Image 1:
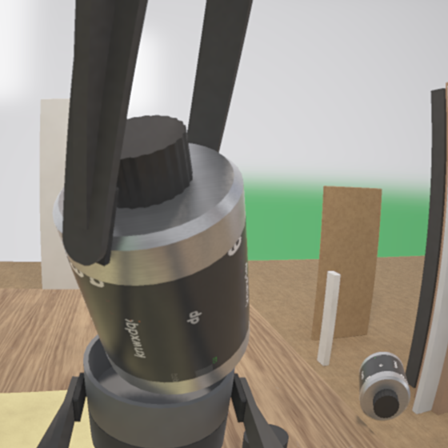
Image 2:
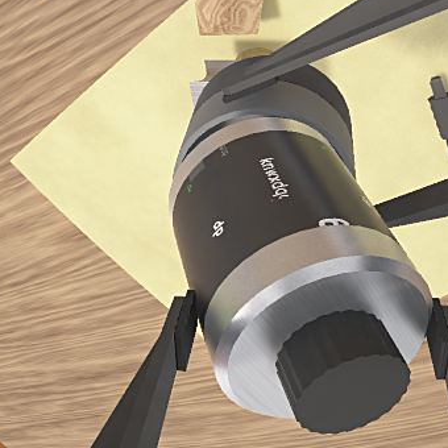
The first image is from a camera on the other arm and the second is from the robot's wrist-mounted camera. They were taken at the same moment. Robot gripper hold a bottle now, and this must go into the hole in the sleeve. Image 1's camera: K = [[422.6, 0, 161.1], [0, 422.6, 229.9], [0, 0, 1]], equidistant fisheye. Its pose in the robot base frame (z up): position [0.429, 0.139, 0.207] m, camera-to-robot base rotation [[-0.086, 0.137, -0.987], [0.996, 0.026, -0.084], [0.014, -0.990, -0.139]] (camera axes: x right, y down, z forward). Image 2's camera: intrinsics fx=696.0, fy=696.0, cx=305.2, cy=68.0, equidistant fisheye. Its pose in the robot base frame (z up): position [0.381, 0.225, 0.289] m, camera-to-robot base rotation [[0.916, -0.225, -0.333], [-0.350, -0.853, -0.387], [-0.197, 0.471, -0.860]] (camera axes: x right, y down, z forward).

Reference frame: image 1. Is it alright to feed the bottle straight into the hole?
Not yet. Tilt the bottle's back end 10° right and 17° to the far side, pivoting on its leading end. Move the bottle 5.6 mm left and 0.9 mm to the far side. Then guide it straight in.
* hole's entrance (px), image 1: (159, 356)
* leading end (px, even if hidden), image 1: (177, 336)
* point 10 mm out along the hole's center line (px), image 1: (160, 331)
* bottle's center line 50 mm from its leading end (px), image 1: (149, 205)
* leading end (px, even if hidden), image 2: (255, 191)
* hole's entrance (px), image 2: (263, 191)
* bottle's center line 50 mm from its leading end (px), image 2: (320, 327)
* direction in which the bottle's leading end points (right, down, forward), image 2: [-0.32, -0.41, 0.85]
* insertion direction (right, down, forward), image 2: [0.02, -0.40, 0.92]
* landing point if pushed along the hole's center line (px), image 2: (257, 173)
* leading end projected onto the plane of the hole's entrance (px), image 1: (176, 358)

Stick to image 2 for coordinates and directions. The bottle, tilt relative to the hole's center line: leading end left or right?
left

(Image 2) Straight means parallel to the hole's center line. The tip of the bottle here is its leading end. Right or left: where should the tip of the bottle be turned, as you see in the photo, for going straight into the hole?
right

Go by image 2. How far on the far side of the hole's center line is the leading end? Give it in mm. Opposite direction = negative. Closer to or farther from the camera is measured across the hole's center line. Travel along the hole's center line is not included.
-5.3
